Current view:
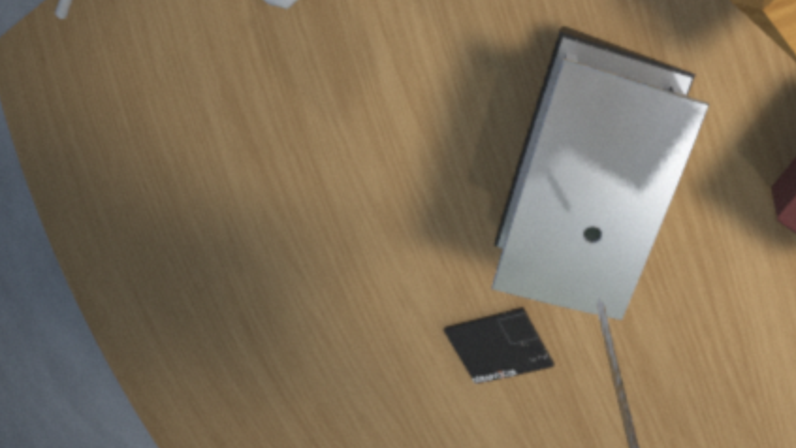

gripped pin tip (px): (598, 298)
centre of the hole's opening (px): (592, 235)
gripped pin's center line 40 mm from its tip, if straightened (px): (613, 425)
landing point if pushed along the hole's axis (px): (593, 245)
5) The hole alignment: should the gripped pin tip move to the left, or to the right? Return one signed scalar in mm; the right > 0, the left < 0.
0.0
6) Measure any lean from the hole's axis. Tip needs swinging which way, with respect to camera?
Away from the camera.
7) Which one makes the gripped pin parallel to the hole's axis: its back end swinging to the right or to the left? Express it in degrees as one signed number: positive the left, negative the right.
4
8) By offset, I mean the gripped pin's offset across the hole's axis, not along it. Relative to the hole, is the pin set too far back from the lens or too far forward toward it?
Too far back from the lens, 3.2 mm.
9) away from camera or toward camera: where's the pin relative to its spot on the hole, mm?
away from camera, 3.2 mm
